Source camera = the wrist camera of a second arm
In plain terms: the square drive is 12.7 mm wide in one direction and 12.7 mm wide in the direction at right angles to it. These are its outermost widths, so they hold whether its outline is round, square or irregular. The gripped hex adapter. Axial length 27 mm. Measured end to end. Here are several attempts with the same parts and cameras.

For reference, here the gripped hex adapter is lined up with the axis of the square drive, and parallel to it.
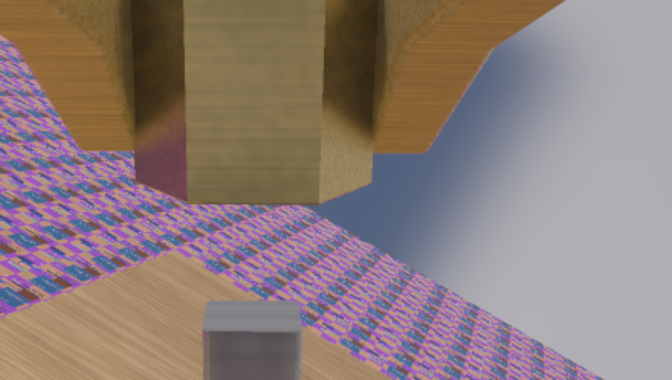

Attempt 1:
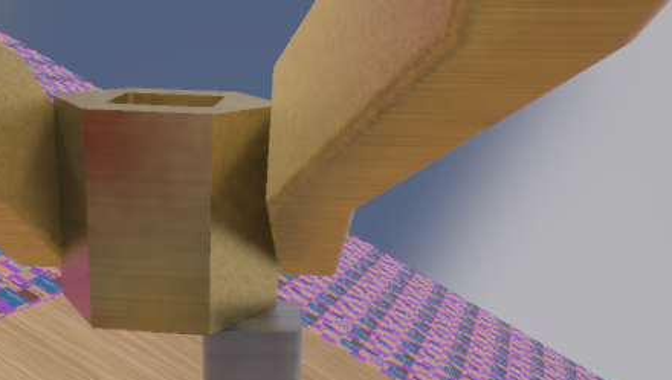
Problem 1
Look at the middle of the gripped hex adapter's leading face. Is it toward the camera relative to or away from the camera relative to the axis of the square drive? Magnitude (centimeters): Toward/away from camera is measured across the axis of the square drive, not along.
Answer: away, 0.48 cm
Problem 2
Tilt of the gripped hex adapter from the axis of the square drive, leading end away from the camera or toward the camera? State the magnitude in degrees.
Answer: 0°
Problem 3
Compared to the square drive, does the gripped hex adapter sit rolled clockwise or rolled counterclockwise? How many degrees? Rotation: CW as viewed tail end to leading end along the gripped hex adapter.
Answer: clockwise, 5°
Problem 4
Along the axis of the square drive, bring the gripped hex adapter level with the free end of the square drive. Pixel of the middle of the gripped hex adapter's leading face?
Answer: (168, 304)

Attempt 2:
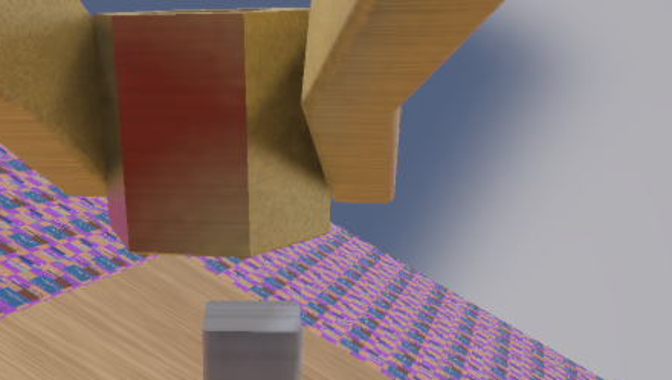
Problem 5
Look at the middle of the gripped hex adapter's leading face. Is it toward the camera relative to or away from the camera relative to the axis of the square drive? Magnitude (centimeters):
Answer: away, 0.19 cm
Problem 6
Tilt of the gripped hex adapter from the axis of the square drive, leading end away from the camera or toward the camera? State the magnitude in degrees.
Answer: 0°
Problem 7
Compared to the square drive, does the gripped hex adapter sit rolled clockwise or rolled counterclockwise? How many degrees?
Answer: clockwise, 13°
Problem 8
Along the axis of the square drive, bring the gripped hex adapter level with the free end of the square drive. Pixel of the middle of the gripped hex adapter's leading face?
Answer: (217, 310)

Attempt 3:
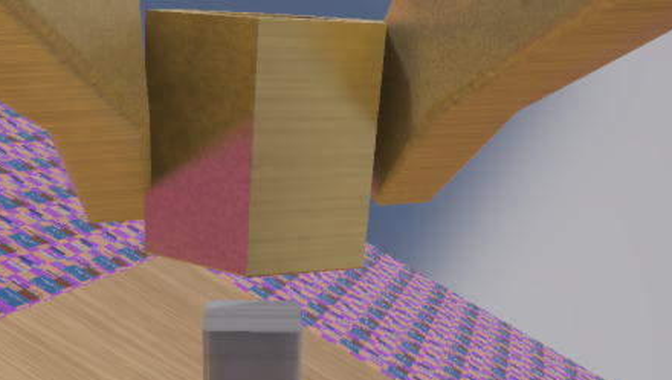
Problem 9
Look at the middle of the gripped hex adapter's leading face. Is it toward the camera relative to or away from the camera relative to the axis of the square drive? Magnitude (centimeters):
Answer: toward, 0.45 cm
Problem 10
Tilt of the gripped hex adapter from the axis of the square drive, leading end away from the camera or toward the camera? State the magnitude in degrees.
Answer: 0°
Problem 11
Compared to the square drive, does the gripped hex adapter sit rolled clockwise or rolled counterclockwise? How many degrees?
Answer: counterclockwise, 25°
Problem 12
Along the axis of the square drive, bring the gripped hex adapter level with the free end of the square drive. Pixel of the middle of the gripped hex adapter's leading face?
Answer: (257, 326)

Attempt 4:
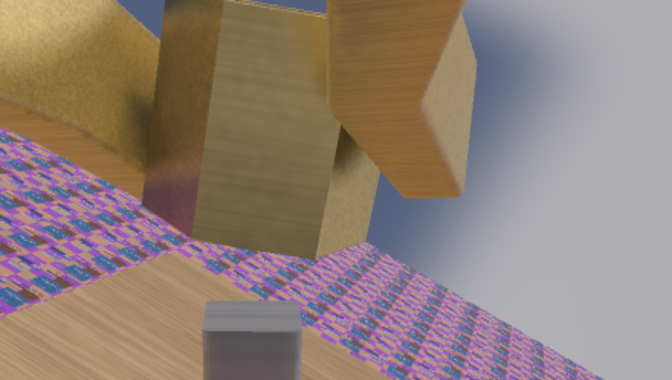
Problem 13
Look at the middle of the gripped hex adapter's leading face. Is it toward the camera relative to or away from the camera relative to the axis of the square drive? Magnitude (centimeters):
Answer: away, 0.27 cm
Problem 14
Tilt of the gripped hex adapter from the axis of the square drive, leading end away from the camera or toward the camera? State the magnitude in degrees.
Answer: 0°
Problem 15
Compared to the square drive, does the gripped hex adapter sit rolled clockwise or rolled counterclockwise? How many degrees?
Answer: 0°
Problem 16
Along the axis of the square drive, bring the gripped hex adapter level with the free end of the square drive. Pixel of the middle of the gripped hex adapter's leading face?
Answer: (253, 308)

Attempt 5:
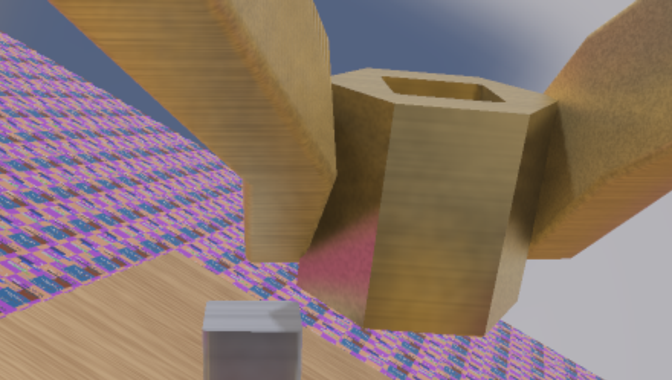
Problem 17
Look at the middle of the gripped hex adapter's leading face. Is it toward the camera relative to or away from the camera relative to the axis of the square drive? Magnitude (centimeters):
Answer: away, 0.30 cm
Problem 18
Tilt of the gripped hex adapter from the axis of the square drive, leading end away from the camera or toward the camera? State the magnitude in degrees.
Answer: away, 4°
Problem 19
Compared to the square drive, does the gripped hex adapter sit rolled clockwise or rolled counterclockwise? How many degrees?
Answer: counterclockwise, 1°
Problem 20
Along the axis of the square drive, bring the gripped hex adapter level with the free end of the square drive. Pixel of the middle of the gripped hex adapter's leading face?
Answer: (405, 313)

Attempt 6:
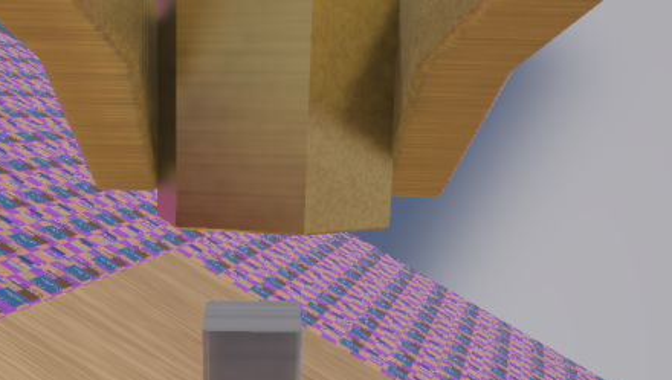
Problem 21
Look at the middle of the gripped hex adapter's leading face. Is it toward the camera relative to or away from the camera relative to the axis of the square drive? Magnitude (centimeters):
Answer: toward, 0.39 cm
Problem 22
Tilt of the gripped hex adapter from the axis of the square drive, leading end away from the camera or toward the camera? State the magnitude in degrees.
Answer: toward, 8°
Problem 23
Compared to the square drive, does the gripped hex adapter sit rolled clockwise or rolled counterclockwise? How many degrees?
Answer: clockwise, 16°
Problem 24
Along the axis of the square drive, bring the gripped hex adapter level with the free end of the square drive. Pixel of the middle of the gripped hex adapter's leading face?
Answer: (267, 325)

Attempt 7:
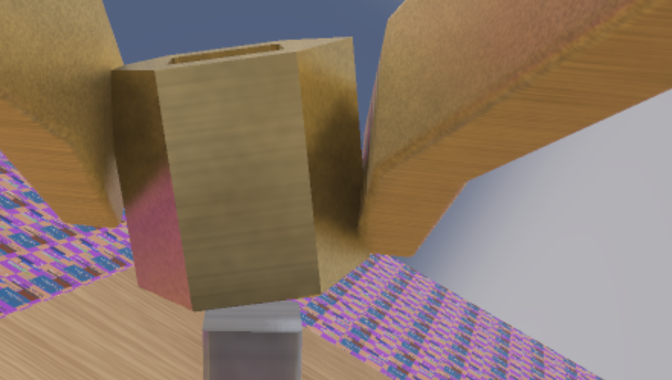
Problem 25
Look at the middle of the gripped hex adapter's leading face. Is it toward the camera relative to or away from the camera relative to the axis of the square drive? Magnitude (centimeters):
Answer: toward, 0.31 cm
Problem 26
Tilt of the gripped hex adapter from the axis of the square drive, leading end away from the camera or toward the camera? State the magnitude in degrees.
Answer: 0°
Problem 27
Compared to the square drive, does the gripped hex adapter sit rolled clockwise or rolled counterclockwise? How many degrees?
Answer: counterclockwise, 2°
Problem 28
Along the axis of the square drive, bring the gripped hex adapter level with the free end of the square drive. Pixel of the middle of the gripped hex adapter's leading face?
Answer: (253, 323)
